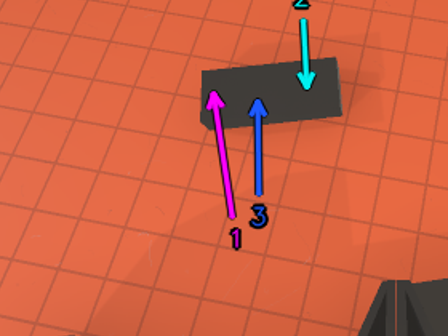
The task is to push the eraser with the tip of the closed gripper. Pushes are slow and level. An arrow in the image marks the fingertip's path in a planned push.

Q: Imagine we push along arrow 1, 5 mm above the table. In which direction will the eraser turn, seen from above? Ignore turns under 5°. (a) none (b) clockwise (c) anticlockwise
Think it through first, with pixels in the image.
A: The push goes from (232, 216) to (213, 93).
In the image, it goes mostly up.
The center of mass is at (273, 93).
The push's line passes left of the center of mass.
Pushing up, left of the center of mass, turns it clockwise.
Answer: b
